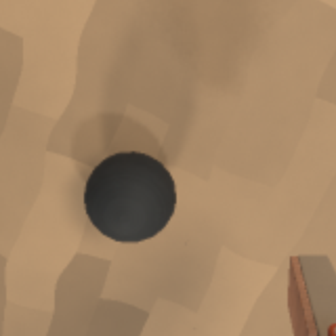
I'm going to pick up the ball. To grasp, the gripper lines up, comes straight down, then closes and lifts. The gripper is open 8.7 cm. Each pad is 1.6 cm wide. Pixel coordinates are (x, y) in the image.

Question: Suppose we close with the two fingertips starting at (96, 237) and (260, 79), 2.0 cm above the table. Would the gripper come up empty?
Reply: No.
